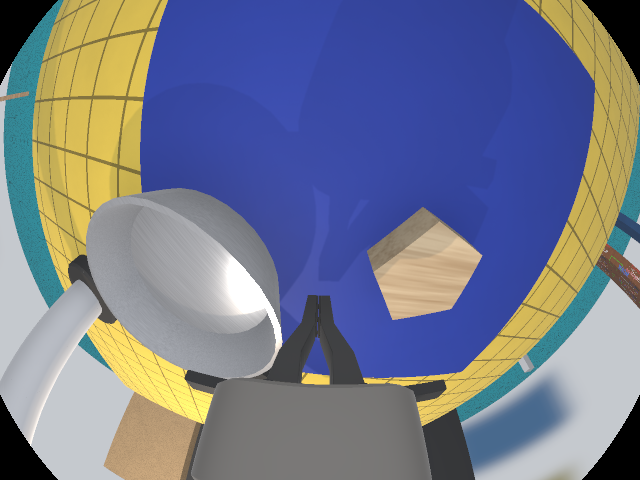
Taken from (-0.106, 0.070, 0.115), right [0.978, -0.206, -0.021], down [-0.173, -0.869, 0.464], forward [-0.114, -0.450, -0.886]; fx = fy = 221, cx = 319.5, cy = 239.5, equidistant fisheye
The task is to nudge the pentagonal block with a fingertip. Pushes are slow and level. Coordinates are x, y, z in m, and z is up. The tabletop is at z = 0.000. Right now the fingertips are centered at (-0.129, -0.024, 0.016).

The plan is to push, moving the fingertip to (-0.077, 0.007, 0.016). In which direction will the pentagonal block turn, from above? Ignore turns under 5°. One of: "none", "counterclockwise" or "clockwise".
clockwise

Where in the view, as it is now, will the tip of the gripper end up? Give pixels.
(400, 247)

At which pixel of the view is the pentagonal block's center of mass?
(424, 269)

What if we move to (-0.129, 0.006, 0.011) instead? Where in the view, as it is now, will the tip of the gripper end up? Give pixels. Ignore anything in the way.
(307, 260)

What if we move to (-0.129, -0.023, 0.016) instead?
(318, 303)
